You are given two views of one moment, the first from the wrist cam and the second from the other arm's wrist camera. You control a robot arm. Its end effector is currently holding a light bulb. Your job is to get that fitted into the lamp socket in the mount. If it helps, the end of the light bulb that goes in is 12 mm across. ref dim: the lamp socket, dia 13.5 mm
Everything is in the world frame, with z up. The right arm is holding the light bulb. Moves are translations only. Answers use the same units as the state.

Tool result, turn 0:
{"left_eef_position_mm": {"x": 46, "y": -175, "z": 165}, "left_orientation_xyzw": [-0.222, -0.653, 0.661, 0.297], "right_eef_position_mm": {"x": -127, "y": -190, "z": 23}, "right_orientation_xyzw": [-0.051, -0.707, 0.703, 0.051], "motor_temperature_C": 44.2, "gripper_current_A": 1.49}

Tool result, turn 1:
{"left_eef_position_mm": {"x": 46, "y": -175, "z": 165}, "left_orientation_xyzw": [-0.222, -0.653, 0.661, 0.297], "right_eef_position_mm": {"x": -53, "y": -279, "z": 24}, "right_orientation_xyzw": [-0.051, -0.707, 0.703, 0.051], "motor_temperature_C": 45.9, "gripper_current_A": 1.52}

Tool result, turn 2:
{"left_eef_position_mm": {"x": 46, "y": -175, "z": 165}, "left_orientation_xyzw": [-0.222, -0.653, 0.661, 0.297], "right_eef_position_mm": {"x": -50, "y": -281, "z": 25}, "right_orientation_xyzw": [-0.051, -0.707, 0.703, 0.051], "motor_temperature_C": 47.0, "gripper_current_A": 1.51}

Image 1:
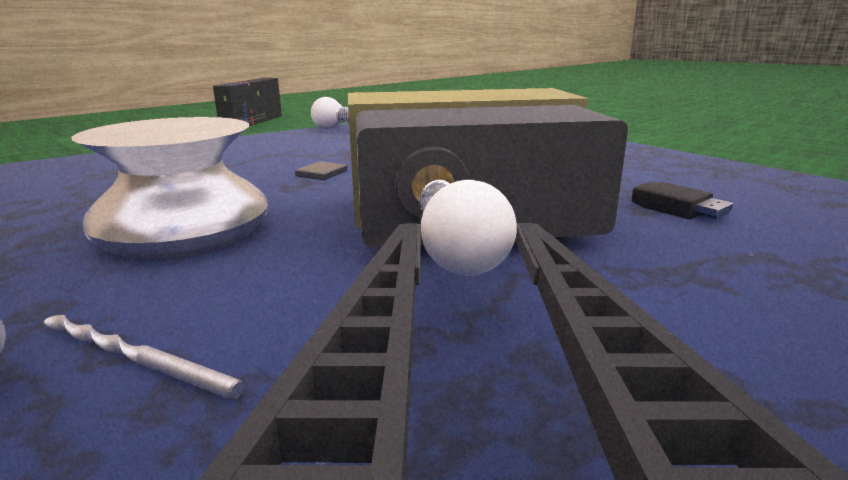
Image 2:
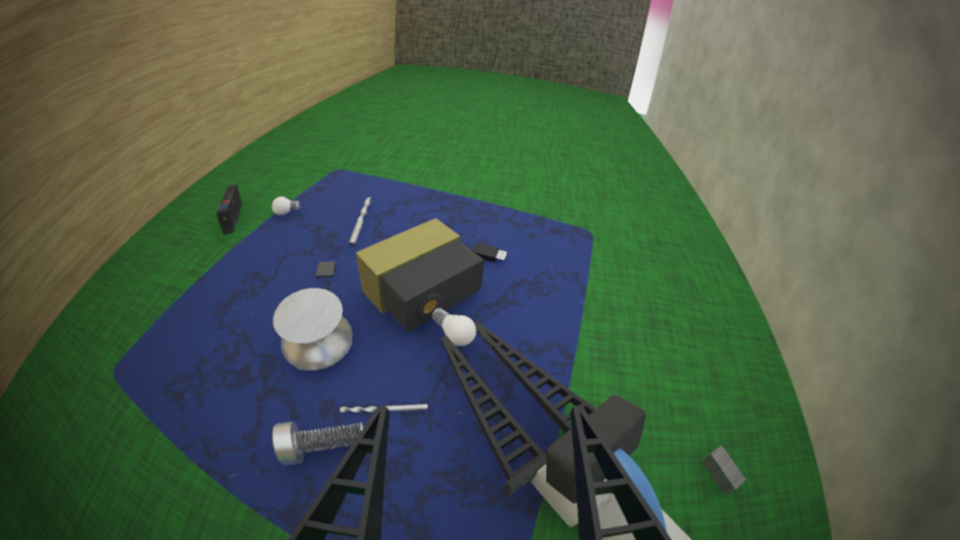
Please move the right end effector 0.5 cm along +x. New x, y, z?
{"x": -45, "y": -281, "z": 25}
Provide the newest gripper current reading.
1.51 A
